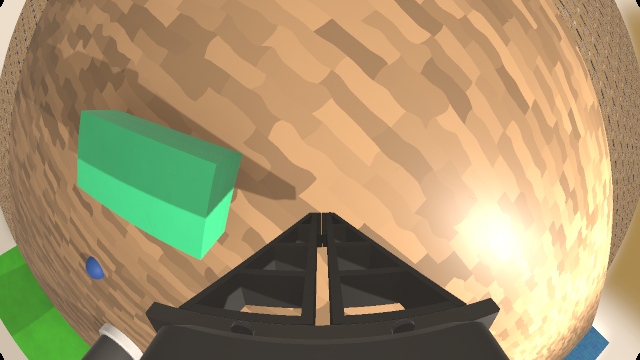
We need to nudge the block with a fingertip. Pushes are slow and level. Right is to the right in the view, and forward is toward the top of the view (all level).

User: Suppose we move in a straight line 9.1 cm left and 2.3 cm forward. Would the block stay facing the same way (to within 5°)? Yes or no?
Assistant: Yes
